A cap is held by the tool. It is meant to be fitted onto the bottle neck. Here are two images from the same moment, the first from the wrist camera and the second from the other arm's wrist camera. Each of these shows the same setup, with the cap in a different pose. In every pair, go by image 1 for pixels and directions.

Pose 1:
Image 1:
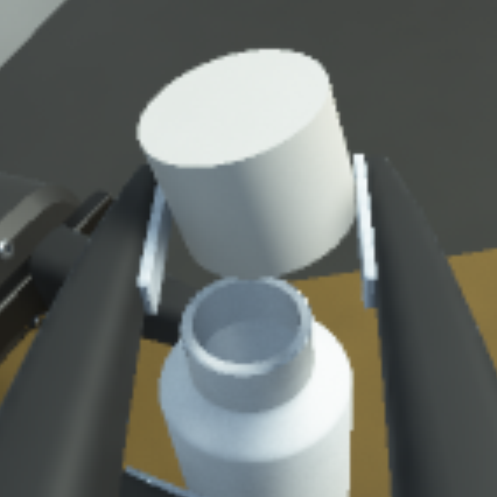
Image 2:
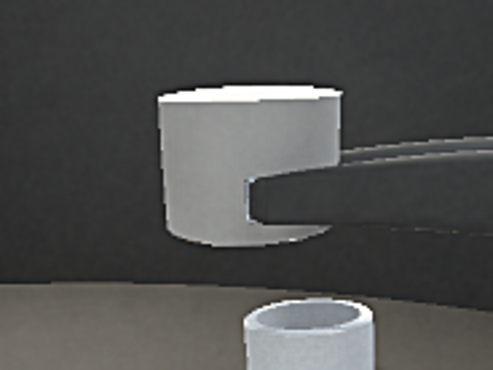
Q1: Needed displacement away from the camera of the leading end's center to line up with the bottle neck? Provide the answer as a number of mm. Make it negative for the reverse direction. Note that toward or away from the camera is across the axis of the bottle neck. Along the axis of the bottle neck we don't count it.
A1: -6.0

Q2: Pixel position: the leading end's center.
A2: (270, 215)

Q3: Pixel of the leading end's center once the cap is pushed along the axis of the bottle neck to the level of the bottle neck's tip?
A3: (277, 287)

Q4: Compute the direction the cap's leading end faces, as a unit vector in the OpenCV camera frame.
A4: [0.25, 0.75, 0.61]

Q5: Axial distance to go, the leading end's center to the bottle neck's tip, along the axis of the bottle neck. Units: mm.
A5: 15.4 mm

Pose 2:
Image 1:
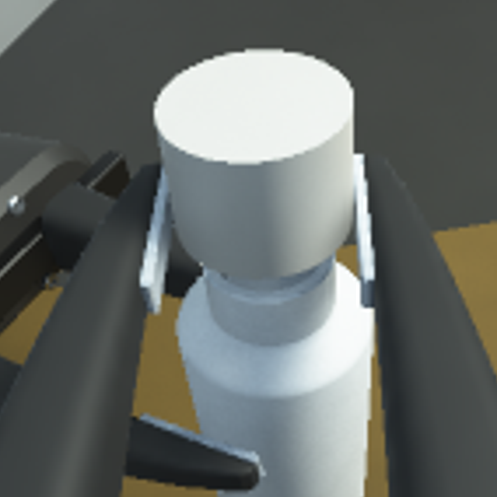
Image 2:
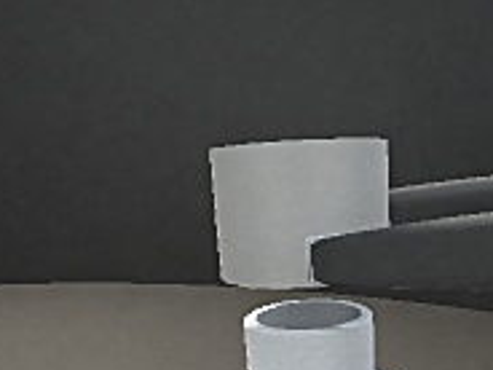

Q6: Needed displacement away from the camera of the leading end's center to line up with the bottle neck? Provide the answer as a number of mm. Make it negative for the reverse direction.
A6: -0.1

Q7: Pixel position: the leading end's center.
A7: (264, 215)

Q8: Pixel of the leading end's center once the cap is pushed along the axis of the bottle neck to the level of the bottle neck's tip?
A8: (267, 250)

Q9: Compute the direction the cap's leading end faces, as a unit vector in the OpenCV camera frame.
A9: [0.06, 0.77, 0.64]

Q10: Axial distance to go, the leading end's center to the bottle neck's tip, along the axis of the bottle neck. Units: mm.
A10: 7.1 mm
